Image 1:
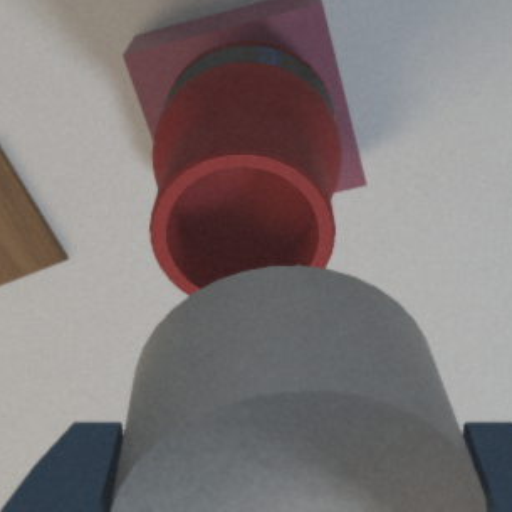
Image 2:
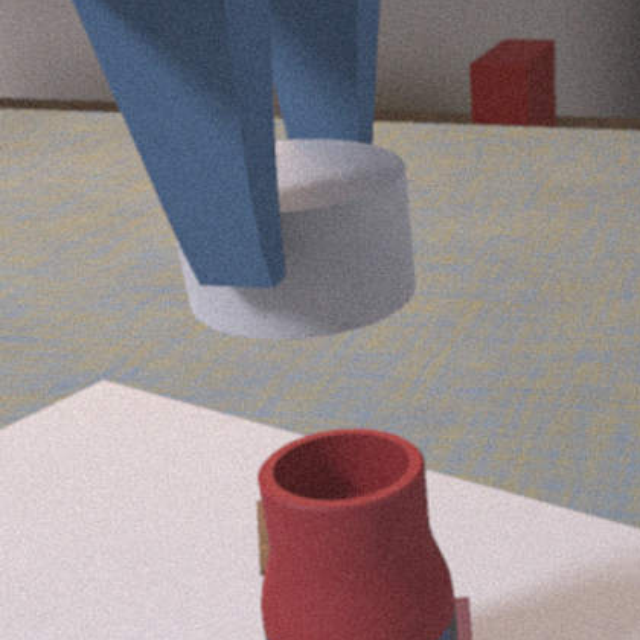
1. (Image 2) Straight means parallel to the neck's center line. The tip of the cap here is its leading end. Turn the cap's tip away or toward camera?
toward

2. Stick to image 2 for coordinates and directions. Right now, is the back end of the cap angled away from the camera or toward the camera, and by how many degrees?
Toward the camera, 2 degrees

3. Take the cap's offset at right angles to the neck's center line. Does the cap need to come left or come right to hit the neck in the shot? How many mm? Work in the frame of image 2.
Right, 2.6 mm

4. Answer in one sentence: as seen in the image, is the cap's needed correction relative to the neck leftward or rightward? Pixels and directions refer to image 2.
Its needed correction is rightward.

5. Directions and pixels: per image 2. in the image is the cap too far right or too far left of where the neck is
too far left

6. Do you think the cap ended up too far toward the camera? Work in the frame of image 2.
Yes

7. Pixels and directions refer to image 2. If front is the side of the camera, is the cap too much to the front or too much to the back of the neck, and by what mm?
Too much to the front, 6.5 mm.

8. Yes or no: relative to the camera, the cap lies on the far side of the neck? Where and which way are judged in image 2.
No
